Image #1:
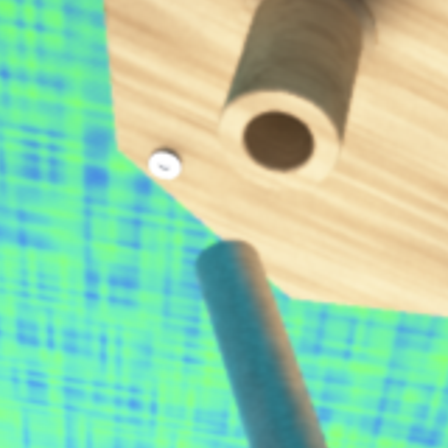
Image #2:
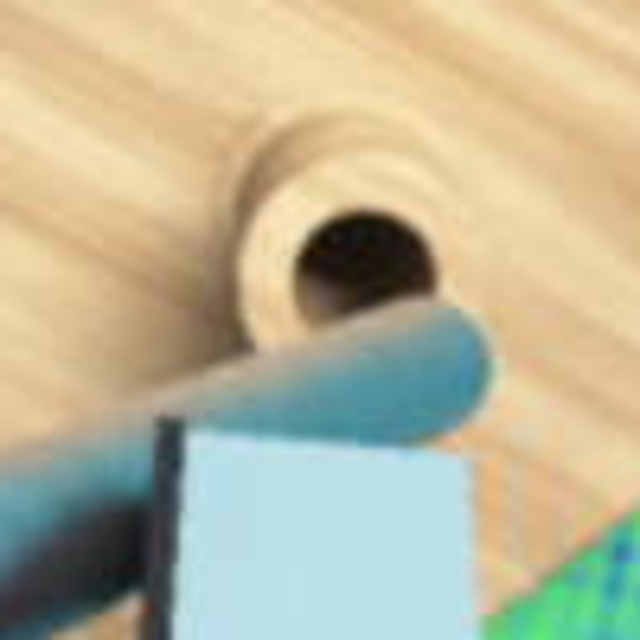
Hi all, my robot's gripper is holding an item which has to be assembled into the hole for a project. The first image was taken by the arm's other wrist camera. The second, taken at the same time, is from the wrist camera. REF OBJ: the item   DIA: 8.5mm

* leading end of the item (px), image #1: (227, 264)
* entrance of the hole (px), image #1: (278, 142)
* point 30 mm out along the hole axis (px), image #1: (241, 283)
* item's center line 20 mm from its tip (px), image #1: (264, 375)
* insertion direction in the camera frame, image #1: [0.05, -0.70, 0.72]
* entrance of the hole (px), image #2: (363, 284)
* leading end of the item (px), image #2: (425, 365)
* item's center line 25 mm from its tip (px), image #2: (274, 432)
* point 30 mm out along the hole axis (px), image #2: (388, 375)
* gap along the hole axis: 0.0266 m
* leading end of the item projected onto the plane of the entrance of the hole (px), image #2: (398, 286)
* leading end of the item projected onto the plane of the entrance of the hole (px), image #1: (261, 141)
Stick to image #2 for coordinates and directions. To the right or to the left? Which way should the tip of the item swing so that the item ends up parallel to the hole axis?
left
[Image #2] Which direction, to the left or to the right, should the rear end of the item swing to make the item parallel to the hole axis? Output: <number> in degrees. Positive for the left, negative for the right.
-23
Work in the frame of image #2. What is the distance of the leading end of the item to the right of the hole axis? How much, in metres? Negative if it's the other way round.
0.0025
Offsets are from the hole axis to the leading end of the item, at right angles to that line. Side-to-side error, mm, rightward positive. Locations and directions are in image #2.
2.5 mm
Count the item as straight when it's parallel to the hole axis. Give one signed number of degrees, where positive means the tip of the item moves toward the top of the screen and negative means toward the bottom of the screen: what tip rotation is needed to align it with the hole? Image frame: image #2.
3
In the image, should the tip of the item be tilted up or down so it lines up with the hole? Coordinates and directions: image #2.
up
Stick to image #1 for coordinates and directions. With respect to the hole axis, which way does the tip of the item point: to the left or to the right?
left
